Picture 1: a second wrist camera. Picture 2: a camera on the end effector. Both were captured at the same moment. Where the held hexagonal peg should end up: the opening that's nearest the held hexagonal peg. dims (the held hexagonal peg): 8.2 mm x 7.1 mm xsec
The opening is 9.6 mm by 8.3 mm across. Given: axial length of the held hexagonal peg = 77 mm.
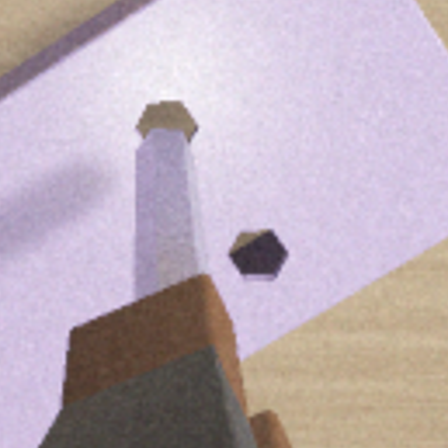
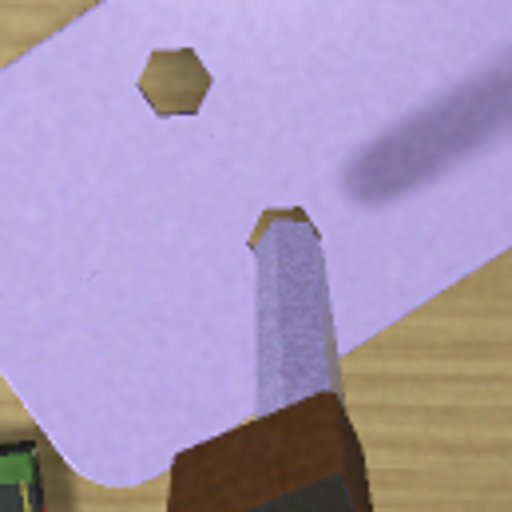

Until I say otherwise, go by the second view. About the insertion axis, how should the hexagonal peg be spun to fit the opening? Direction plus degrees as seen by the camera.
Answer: CCW 10°
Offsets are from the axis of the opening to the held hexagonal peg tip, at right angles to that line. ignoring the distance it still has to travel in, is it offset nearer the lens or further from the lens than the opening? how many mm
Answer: nearer the lens, 0.9 mm
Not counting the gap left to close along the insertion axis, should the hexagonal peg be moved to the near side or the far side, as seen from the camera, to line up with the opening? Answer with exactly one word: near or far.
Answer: far
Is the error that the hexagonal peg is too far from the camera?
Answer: No
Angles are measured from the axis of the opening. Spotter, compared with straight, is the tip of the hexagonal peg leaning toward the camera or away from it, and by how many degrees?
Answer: Toward the camera, 3°
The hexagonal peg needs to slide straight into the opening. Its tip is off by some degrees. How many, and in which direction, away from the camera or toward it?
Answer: 3 degrees, toward the camera.
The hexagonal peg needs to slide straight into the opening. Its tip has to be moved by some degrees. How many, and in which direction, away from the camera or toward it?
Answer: 3 degrees, away from the camera.
